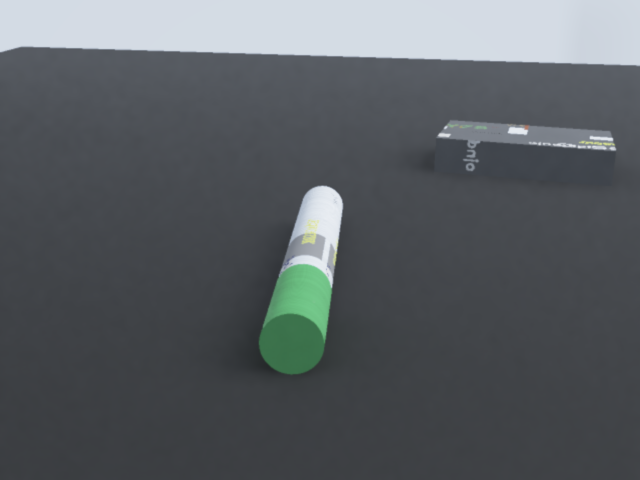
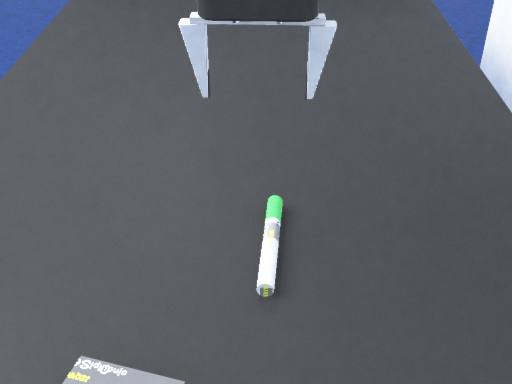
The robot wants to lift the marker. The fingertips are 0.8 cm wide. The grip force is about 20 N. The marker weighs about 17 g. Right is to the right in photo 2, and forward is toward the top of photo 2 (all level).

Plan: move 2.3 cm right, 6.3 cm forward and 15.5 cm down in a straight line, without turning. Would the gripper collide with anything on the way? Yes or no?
No
